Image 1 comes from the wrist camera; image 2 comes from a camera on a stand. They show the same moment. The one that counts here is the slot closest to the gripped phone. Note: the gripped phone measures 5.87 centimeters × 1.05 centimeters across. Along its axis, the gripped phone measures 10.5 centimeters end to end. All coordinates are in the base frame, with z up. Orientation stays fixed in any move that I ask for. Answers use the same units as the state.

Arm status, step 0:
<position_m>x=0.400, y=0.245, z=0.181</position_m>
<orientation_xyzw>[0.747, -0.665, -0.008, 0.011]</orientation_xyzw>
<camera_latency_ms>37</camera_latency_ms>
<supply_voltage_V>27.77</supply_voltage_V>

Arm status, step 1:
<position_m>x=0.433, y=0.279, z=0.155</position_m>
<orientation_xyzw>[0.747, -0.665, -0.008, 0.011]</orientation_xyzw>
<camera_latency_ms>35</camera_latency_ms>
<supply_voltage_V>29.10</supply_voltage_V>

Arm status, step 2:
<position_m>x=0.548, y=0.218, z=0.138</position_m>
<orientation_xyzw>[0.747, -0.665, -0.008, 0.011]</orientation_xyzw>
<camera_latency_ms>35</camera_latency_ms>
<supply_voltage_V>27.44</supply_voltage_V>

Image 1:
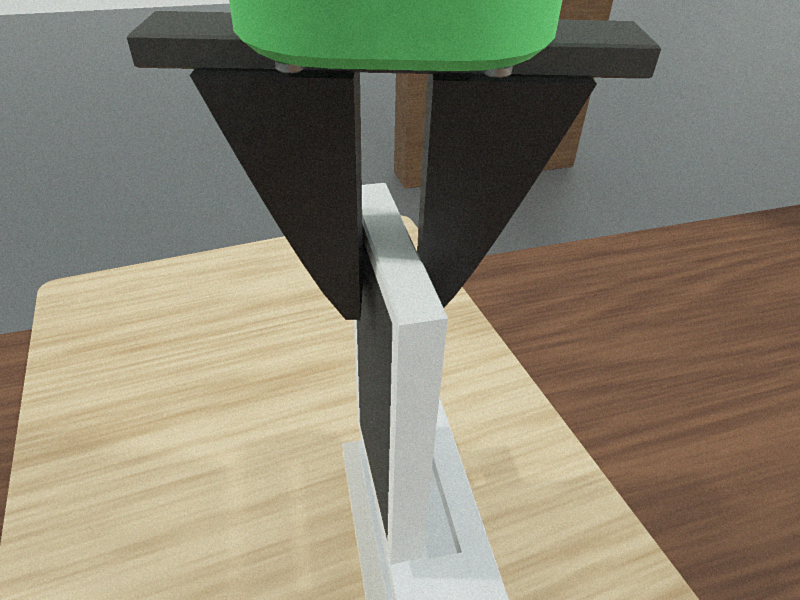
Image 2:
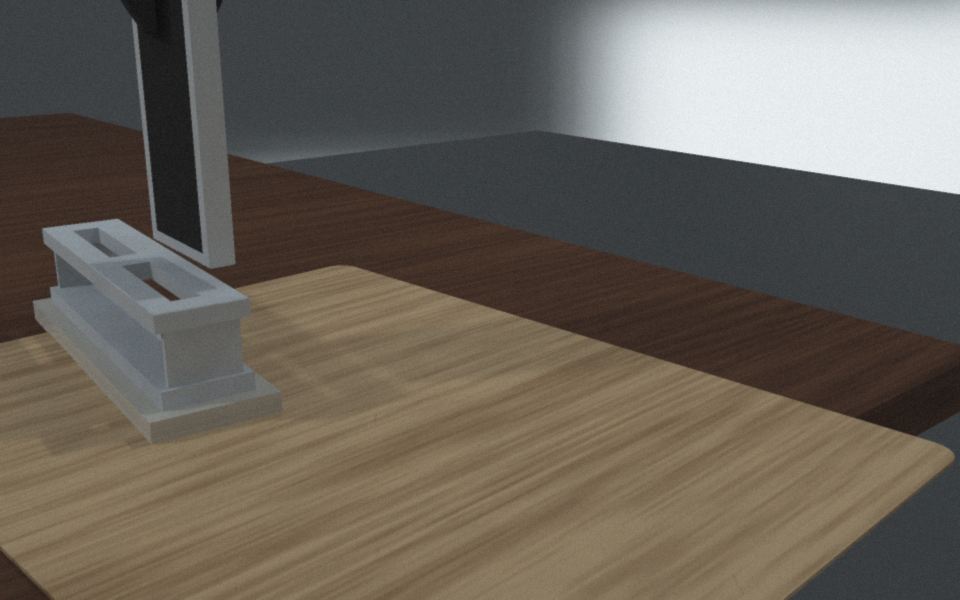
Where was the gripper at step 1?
x=0.433, y=0.279, z=0.155
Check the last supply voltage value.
27.44 V
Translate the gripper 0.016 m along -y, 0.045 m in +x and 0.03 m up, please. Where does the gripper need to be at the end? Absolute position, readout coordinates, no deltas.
x=0.593, y=0.202, z=0.168
